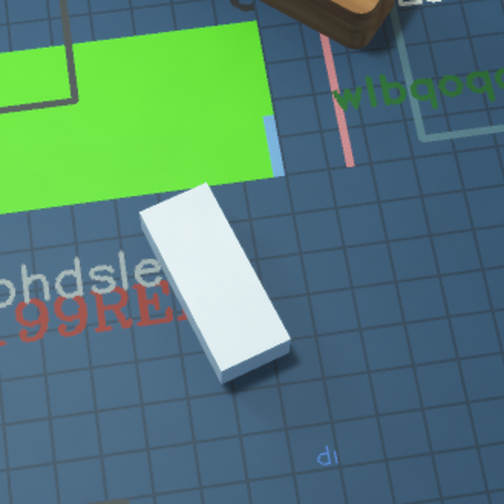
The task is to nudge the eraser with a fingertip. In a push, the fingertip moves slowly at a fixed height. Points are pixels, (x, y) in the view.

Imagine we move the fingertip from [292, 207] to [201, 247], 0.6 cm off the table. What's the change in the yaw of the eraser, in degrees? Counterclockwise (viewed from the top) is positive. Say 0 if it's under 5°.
31
